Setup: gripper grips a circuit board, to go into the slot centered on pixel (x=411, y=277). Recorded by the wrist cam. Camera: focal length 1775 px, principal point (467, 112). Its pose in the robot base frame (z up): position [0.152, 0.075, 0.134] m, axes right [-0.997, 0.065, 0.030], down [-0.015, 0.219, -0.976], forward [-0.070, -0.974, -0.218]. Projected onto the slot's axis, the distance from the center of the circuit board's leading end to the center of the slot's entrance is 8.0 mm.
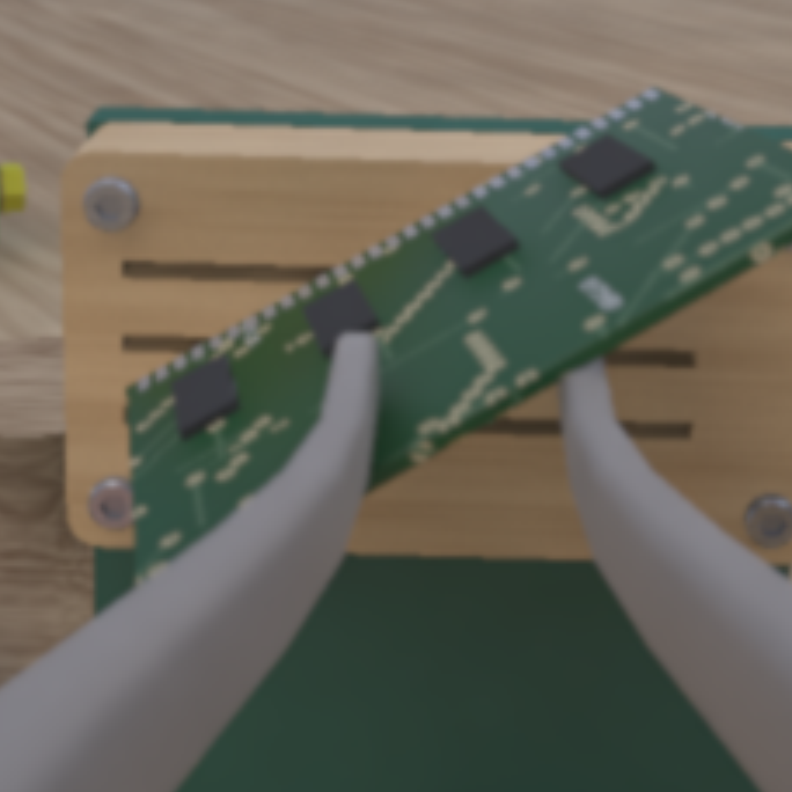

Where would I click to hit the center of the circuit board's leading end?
(398, 240)

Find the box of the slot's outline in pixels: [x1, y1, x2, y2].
[126, 260, 695, 294]

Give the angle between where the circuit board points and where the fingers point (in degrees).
12°

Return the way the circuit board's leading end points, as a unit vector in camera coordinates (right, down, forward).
[-0.20, -0.15, 0.97]

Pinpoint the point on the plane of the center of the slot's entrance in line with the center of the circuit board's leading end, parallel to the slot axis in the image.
(401, 218)

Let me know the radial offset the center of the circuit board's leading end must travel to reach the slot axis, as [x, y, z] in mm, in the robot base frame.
[-1.2, 0.1, -6.5]

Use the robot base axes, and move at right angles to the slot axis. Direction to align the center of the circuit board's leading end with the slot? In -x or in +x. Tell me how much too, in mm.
-x, 1.2 mm

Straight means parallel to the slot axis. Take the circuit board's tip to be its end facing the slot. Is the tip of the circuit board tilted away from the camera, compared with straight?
Yes

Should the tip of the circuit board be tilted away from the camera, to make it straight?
No

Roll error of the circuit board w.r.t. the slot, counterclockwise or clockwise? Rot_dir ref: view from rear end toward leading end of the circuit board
Counterclockwise

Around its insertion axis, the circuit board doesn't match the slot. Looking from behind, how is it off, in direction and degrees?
Counter-clockwise by 29°

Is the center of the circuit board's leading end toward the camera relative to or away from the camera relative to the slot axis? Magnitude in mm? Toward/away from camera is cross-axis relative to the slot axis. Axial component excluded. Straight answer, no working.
Toward, 6.4 mm

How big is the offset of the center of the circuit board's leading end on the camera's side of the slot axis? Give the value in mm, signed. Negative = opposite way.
6.4

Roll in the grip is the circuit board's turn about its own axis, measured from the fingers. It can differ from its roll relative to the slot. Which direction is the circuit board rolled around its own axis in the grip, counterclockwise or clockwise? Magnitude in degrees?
Counterclockwise, 28°

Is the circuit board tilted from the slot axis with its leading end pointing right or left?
Left

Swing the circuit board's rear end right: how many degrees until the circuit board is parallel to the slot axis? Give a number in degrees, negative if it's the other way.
-11
